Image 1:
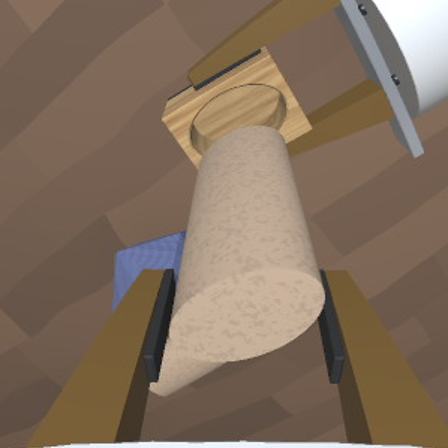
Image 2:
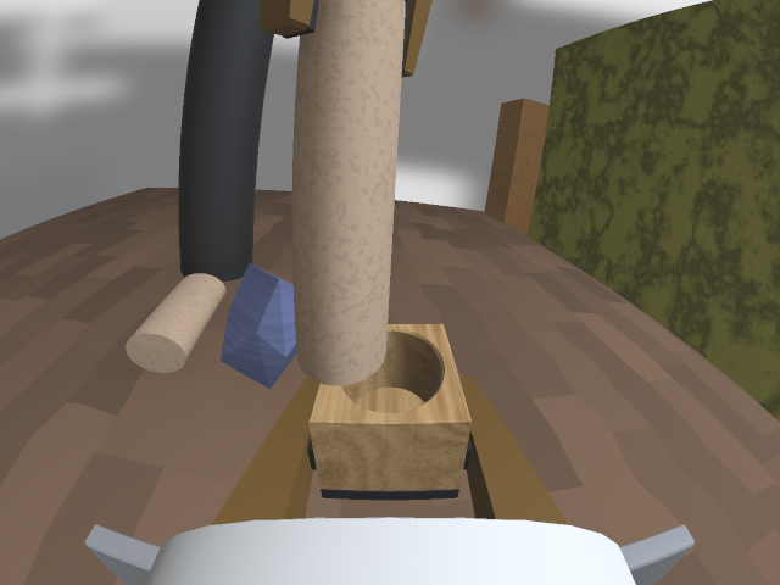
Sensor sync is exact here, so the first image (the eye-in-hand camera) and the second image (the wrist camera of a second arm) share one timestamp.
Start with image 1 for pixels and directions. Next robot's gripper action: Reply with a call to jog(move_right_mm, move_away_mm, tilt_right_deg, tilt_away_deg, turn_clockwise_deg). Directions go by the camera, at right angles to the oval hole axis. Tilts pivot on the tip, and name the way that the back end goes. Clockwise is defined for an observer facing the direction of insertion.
jog(0.4, -16.2, 2, 2, 1)

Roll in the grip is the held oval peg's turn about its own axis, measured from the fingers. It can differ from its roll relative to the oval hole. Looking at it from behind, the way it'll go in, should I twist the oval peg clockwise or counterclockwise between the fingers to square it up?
clockwise
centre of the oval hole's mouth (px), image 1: [238, 124]
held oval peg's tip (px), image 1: [241, 159]
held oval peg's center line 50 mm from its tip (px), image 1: [242, 218]
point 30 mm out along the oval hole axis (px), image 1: [241, 153]
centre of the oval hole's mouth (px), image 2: [390, 362]
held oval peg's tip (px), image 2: [342, 347]
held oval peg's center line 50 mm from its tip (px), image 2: [345, 179]
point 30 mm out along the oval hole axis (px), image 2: [390, 262]
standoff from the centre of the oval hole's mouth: 0.9 mm
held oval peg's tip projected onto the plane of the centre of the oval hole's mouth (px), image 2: [342, 350]
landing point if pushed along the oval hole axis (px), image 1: [241, 159]

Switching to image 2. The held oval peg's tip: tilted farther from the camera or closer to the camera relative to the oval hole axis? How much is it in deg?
closer, 1°

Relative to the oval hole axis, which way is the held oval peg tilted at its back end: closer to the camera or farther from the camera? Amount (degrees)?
farther, 1°
